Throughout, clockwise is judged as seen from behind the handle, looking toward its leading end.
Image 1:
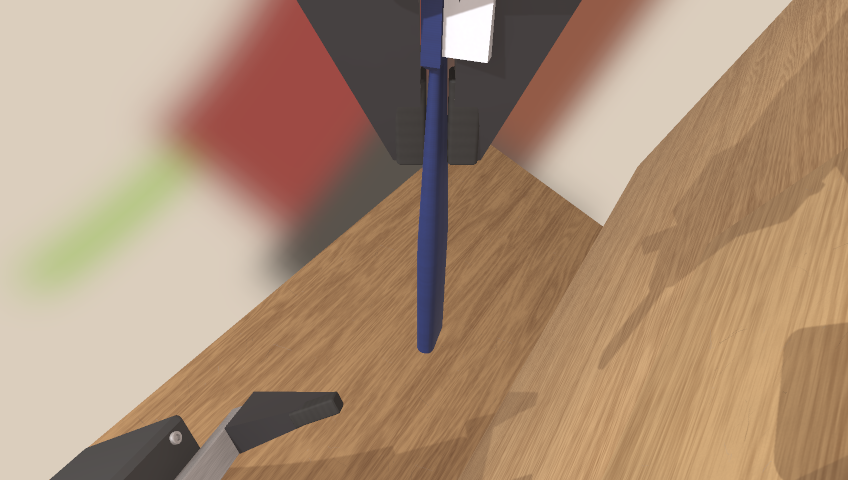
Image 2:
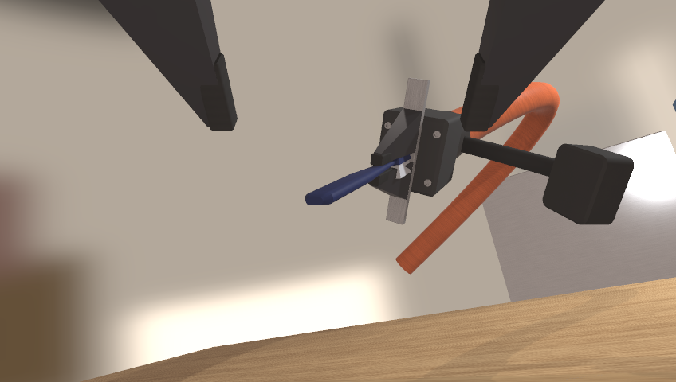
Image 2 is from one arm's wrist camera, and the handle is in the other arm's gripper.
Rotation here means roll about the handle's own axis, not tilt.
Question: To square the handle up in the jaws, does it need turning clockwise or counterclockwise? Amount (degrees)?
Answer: Counterclockwise, 18 degrees
